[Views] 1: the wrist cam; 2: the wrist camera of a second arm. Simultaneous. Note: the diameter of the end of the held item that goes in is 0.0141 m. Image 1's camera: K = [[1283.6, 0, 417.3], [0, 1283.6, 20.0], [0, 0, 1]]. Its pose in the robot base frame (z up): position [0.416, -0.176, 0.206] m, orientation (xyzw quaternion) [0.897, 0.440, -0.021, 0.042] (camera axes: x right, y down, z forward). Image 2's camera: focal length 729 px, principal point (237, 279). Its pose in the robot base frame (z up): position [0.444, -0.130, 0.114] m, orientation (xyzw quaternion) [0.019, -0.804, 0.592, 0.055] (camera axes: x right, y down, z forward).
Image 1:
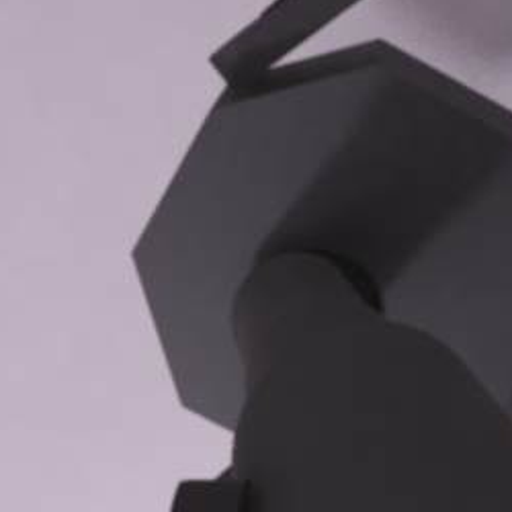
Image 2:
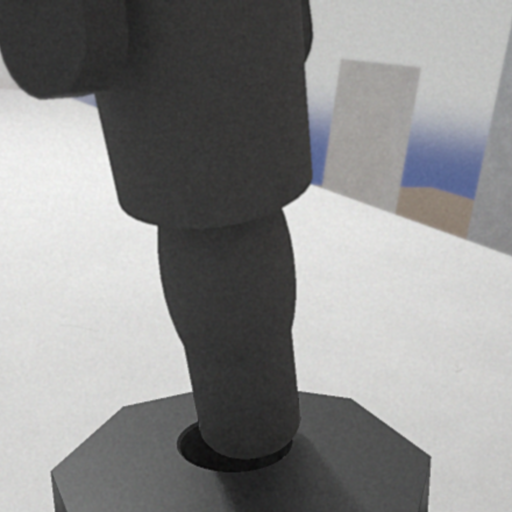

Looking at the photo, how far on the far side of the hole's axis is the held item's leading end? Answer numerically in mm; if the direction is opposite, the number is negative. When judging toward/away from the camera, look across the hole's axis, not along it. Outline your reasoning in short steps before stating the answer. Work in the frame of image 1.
Image 1: tip at (292, 312), hole at (315, 314)
Image 2: tip at (250, 423), hole at (234, 440)
Let g be the gap along the axis, d the offset away from image 1's camera, and s the offset to the right in image 1
s ≈ -2.5 mm
In image 1 it looks 0.2 mm out along the axis: 0.39 g + 0.92 d + 0.02 s = 0.2
In image 2 it looks 2.3 mm out along the axis: 0.87 g + 0.37 d - 0.32 s = 2.3
Solving: g = 2.0 mm, d = -0.6 mm
Final answer: -0.6

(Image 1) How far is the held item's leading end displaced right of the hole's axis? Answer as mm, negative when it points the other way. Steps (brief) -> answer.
Tip at (292, 312), hole at (315, 314)
Gap along the axis ≈ 1.9 mm
Pushed straight in, it lands at (294, 305)
Its miss has a component of 22.4 px left
Scale that way ≈ 8.85 px/mm
Offset = 22.4 / 8.85 = 2.5 mm
Final answer: -2.5

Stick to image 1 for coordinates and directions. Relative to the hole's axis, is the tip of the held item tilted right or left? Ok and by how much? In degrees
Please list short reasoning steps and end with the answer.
Tip at (292, 312)
30 mm back along its center line: (347, 418)
If it were straight, that would be at (261, 444)
The difference has a component of 78.9 px right
At about 11.27 px/mm, that's 78.9 / 11.27 = 7.0 mm
Its back end leans asin(7.0 / 30) = 13° that way, so its tip points left
Final answer: 13° left

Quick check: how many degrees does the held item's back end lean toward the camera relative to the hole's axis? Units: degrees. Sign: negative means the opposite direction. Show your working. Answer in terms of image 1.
Tip at (292, 312)
30 mm back along its center line: (347, 418)
If it were straight, that would be at (261, 444)
The difference has a component of 37.1 px toward the camera
At about 10.52 px/mm, that's 37.1 / 10.52 = 3.5 mm
Its back end leans asin(3.5 / 30) = 7° that way, so its tip points away from the camera
Final answer: 7
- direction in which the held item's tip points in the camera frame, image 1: [-0.26, -0.10, 0.96]
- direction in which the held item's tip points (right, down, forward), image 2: [0.12, 0.85, 0.51]
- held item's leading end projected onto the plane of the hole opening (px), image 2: (250, 435)

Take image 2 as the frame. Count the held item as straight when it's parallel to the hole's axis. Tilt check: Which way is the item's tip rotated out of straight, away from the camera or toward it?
The tip is rotated 14° away from the camera.
